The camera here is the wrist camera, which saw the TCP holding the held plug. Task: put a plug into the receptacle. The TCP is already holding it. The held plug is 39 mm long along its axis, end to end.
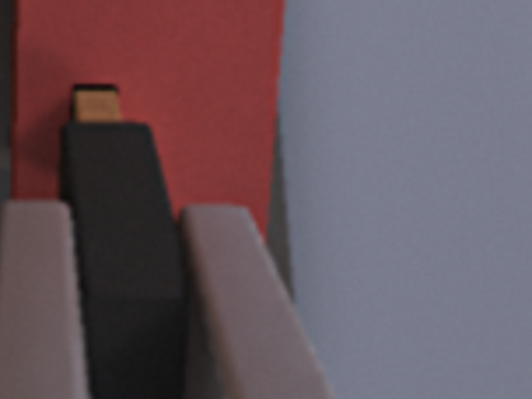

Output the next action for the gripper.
It's lined up and straight, so slide it straight in.
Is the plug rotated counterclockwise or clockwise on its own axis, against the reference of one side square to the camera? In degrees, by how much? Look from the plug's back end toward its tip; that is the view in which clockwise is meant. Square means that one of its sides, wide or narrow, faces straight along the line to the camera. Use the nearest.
10° clockwise
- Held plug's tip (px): (92, 138)
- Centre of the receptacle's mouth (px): (93, 136)
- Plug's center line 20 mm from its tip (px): (110, 246)
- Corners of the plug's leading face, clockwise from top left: (74, 89), (115, 89), (111, 186), (70, 186)
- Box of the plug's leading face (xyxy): [70, 89, 115, 186]
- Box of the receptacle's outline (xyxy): [68, 83, 118, 187]
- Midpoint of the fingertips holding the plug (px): (120, 290)
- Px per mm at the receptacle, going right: 9.1
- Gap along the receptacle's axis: 0.2 mm
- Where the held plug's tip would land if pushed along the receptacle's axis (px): (92, 137)
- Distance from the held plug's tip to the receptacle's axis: 0.2 mm
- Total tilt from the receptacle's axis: 1°
